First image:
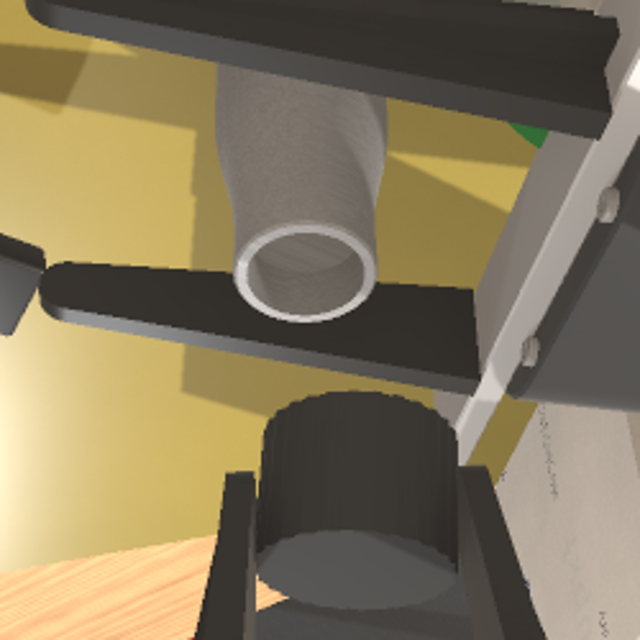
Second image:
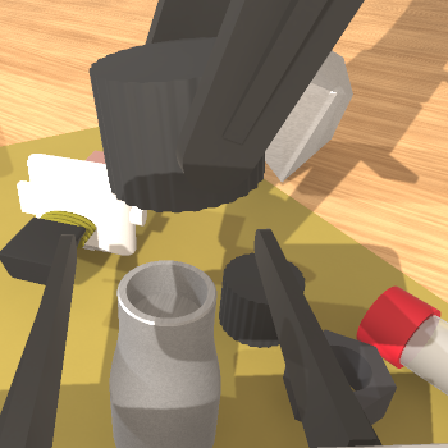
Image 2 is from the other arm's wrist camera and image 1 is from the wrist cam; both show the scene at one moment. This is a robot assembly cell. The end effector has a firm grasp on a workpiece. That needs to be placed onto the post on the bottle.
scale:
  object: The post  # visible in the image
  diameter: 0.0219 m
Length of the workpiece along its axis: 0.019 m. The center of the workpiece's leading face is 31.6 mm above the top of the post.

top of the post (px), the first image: (305, 276)
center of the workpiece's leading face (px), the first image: (360, 441)
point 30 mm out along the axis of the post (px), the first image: (310, 438)
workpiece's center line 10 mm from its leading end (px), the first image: (357, 507)
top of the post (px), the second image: (167, 289)
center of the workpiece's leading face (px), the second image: (185, 174)
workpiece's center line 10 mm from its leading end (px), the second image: (180, 118)
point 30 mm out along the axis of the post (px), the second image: (169, 166)
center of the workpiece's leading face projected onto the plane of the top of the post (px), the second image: (180, 309)
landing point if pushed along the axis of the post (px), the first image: (350, 269)
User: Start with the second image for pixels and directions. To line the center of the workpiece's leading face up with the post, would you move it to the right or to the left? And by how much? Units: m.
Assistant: 0.0029 m left
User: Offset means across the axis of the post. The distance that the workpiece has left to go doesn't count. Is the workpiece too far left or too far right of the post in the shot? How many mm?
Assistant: Right, 2.9 mm
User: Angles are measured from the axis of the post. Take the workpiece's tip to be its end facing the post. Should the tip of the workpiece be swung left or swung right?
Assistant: It should be swung left.
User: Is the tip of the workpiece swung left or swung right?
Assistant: It's swung right.
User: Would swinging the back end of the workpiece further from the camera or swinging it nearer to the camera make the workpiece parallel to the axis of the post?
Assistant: nearer
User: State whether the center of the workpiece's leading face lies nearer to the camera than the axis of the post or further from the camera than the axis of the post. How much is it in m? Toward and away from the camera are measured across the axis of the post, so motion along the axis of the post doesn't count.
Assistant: 0.0062 m nearer
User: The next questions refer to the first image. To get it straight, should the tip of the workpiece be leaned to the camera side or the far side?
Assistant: Lean it 5° to the far side.
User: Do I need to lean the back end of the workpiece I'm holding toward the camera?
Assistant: Yes.
